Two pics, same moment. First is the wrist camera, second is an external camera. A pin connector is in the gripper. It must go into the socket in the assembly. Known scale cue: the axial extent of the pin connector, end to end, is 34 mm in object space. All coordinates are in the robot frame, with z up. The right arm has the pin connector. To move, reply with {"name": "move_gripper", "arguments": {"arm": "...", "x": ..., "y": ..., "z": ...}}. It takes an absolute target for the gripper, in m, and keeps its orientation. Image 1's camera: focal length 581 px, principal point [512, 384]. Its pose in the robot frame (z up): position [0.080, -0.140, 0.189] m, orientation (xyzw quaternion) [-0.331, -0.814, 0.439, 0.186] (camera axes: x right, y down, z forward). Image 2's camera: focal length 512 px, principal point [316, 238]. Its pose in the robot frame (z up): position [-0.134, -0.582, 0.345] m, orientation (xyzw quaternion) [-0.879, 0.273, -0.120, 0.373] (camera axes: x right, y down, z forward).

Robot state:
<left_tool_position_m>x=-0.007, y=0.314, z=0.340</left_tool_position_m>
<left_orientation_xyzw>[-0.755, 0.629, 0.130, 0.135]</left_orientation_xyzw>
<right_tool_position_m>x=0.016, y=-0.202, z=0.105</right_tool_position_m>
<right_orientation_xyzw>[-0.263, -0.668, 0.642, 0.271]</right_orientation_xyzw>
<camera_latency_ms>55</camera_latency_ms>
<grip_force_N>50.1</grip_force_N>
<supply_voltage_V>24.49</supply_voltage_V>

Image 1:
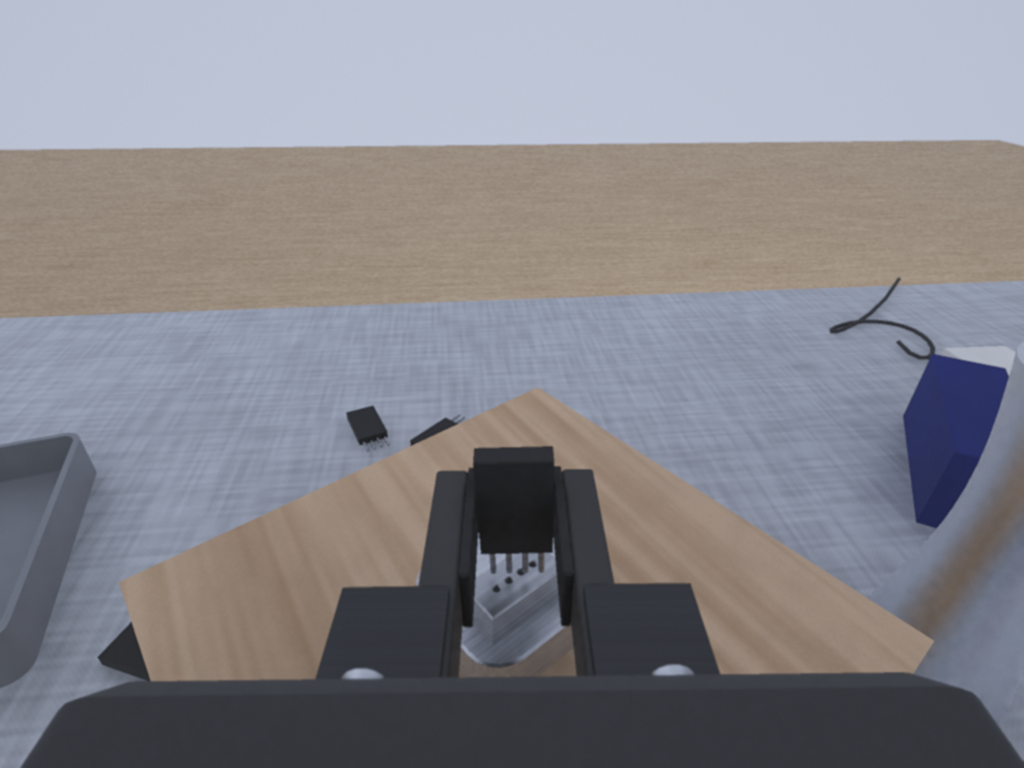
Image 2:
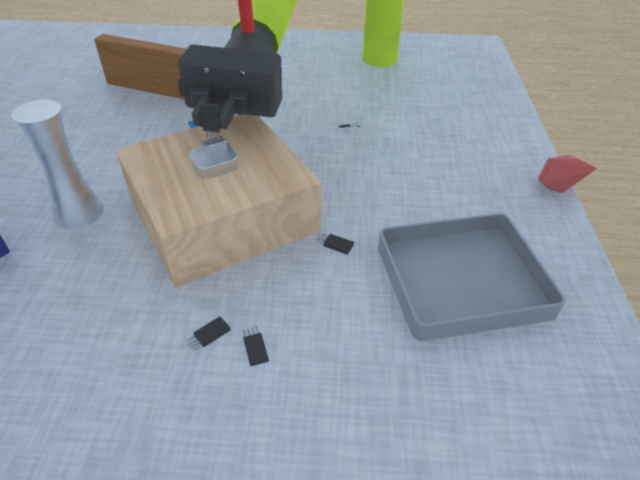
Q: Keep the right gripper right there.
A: {"name": "move_gripper", "arguments": {"arm": "right", "x": 0.016, "y": -0.202, "z": 0.105}}
